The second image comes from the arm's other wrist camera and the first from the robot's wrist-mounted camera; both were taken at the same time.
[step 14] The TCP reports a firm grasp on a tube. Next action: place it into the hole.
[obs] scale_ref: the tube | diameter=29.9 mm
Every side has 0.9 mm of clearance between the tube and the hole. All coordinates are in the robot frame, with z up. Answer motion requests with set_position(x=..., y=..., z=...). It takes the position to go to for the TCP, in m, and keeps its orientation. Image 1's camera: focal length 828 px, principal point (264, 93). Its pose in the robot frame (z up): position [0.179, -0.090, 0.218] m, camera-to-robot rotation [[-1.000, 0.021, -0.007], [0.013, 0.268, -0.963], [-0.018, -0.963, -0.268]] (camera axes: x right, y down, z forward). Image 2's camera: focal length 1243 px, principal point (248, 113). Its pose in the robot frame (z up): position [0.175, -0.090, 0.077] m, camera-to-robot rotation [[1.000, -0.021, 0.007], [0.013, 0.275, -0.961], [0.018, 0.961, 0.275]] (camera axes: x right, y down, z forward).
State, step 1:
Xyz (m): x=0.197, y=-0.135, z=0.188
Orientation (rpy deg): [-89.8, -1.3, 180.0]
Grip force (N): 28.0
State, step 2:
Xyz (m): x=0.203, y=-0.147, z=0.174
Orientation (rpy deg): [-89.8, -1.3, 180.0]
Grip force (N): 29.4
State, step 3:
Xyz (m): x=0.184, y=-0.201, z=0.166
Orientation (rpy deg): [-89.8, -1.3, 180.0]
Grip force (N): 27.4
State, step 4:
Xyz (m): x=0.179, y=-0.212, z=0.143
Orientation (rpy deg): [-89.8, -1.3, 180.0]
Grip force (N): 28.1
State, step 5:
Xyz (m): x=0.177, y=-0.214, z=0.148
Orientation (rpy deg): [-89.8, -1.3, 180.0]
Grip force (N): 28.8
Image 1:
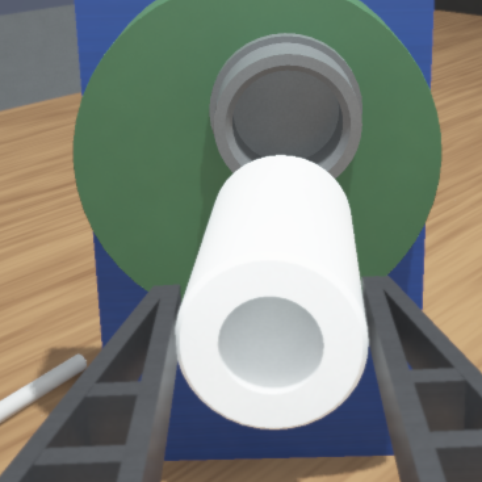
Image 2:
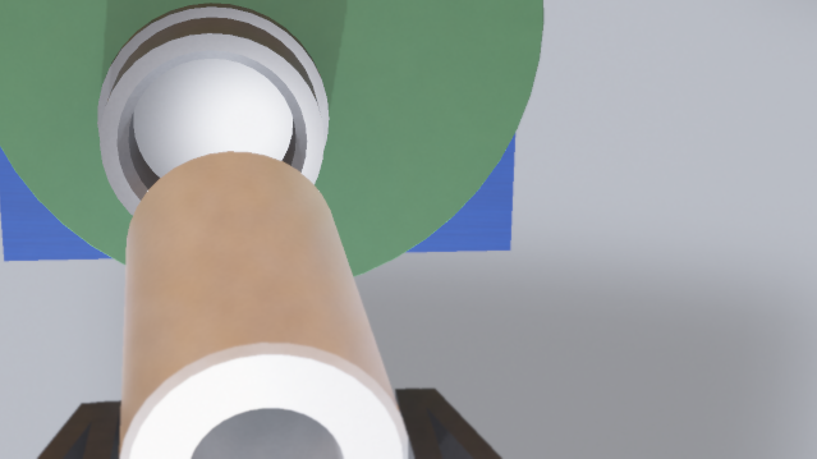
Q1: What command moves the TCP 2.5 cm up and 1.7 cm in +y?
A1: set_position(x=0.177, y=-0.197, z=0.173)
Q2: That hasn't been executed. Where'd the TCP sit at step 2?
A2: x=0.203, y=-0.147, z=0.174
